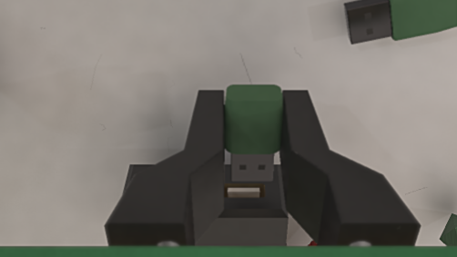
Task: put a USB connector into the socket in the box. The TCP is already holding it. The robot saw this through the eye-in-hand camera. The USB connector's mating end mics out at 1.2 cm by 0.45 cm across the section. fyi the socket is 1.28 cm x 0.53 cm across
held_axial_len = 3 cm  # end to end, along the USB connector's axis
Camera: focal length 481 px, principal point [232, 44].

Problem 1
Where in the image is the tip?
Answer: [251, 175]
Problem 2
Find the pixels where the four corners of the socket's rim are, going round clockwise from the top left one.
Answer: [222, 183], [264, 183], [265, 197], [222, 197]
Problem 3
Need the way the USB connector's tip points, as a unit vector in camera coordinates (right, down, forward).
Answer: [0.00, 0.85, 0.52]
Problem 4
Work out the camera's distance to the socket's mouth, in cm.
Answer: 15.1 cm
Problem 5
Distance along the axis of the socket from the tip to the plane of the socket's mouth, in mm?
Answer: 7 mm
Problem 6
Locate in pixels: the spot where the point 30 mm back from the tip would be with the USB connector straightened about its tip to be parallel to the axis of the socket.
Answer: [254, 93]
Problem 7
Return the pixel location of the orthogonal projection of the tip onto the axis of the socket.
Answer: [244, 173]
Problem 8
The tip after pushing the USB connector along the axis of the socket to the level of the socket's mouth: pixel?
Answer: [251, 192]
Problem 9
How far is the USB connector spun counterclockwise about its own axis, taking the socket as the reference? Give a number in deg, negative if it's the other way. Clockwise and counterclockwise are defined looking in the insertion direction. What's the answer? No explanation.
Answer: 0
